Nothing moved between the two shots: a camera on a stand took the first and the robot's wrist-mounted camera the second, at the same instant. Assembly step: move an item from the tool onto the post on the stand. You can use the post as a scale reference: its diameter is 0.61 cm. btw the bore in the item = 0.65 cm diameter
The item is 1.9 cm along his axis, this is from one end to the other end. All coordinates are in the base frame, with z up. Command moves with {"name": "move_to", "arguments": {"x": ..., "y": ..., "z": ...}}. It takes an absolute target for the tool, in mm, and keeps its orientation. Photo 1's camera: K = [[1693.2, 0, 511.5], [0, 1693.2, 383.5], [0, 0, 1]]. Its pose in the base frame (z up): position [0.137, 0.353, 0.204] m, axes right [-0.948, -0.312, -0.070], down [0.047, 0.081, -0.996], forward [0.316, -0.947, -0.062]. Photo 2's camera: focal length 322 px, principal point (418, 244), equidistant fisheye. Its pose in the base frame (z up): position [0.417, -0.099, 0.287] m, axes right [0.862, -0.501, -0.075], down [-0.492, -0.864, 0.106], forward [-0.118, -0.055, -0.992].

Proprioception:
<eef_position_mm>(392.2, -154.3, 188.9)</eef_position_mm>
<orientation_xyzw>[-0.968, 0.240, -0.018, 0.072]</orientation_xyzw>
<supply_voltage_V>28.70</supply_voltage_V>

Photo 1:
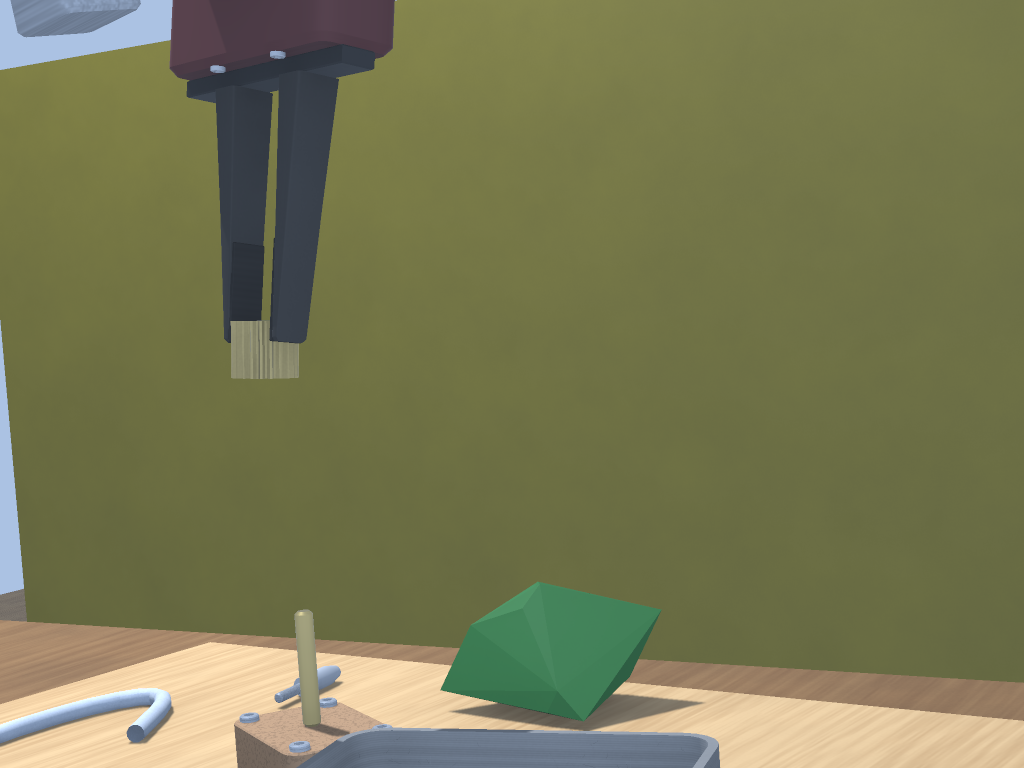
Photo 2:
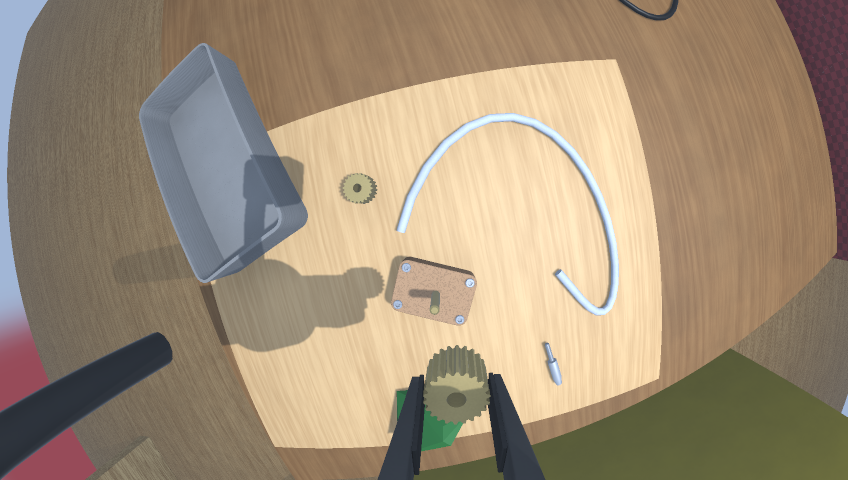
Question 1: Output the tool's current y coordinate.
-154.3 mm

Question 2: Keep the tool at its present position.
{"name": "move_to", "arguments": {"x": 392.2, "y": -154.3, "z": 188.9}}

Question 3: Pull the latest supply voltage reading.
28.70 V

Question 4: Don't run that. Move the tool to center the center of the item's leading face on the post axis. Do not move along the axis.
{"name": "move_to", "arguments": {"x": 382.8, "y": -149.8, "z": 188.9}}
